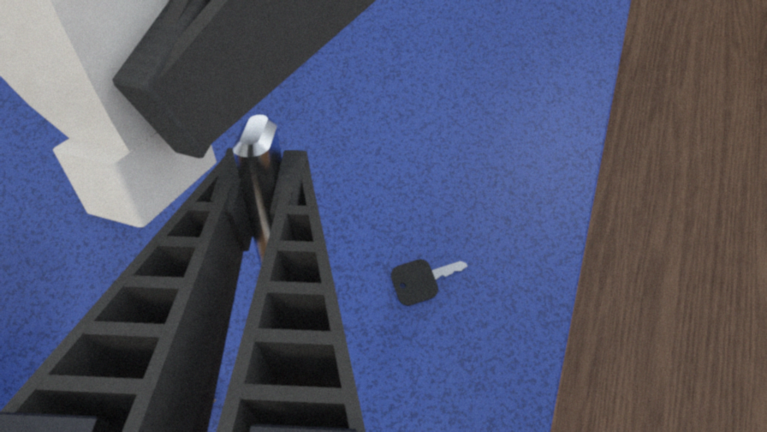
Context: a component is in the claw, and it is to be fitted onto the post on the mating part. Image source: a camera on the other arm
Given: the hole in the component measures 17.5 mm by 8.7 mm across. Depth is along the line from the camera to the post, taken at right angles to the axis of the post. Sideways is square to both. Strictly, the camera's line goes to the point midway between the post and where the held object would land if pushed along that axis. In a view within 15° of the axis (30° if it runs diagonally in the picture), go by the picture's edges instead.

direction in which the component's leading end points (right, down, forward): [0.03, 0.77, 0.64]
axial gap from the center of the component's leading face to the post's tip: 1.6 mm

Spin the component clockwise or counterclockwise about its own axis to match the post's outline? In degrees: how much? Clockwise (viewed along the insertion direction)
19.9° counterclockwise
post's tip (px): [254, 129]
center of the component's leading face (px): [156, 186]

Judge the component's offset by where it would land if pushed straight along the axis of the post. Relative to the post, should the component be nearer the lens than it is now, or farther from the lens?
Farther

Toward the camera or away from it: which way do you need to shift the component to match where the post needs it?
Away
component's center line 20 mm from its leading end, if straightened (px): [120, 92]
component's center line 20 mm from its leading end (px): [117, 91]
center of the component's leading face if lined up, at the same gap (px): [253, 123]

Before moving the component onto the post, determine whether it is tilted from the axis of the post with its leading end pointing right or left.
right

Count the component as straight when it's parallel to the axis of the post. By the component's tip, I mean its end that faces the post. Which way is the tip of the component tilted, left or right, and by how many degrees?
Right, 1.7 degrees

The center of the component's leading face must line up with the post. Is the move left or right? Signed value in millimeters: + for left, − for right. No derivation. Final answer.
-22.4

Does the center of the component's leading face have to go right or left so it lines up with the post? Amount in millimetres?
22.4 mm right
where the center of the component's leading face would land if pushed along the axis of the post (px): [158, 192]
